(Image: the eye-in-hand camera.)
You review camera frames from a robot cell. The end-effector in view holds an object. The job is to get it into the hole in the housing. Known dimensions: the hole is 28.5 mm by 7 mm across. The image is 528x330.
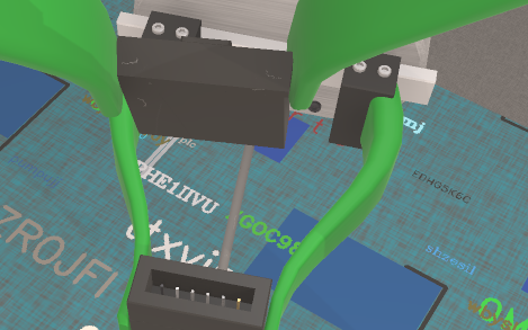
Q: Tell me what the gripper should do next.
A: Tilt the object's back end 6° right and 14° farther from the camera, pivoting on its leading end. Roll it 2° clockwise, as seen from its back end. Move the object 3 mm left. Then slide it straight in.
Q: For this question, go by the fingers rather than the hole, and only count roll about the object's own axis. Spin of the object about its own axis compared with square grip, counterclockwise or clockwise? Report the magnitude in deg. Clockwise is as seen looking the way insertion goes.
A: Clockwise, 11°
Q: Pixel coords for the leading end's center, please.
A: (213, 125)
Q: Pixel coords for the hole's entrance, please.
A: (200, 290)
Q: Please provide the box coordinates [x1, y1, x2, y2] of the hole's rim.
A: [144, 268, 255, 311]
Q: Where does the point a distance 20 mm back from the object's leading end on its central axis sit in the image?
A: (203, 73)
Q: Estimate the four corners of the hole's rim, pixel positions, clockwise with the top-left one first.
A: (151, 268), (255, 288), (250, 311), (144, 291)
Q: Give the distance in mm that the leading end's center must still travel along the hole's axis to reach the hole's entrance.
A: 67 mm
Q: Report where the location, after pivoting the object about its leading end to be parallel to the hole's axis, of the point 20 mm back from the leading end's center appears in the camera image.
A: (215, 50)
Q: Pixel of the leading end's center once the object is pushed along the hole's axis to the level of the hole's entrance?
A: (209, 289)
